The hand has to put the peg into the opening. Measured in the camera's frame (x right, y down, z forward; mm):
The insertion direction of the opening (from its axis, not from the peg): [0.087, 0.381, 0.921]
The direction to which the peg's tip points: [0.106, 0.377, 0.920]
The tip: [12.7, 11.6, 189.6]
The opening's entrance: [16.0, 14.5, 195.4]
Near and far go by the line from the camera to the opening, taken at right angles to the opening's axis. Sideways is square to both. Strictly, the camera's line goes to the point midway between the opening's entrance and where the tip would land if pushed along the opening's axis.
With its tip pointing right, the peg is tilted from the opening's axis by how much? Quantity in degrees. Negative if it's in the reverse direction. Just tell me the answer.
1

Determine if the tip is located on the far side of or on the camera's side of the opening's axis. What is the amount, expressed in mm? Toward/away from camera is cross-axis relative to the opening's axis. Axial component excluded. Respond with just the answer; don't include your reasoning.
0.6 mm to the far side

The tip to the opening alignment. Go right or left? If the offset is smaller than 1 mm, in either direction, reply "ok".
Right
